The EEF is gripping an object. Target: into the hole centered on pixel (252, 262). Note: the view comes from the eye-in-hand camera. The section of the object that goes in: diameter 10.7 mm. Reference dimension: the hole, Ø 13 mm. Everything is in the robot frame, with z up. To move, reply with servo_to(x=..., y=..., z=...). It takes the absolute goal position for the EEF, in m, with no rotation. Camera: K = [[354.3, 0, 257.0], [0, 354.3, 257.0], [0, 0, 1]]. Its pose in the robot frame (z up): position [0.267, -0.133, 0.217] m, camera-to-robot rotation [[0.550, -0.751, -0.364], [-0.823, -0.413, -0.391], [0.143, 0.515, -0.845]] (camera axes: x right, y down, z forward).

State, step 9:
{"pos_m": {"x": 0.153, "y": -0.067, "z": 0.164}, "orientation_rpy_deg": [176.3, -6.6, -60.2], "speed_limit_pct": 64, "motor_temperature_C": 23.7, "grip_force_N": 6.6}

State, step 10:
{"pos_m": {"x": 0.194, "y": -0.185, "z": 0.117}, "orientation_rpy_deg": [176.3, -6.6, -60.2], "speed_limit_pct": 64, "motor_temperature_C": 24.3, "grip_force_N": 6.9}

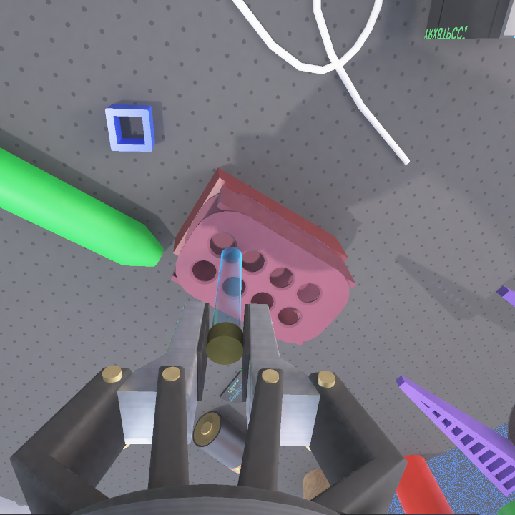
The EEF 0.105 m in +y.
servo_to(x=0.194, y=-0.080, z=0.117)

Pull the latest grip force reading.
6.9 N

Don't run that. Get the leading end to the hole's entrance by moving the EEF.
servo_to(x=0.196, y=-0.197, z=0.118)
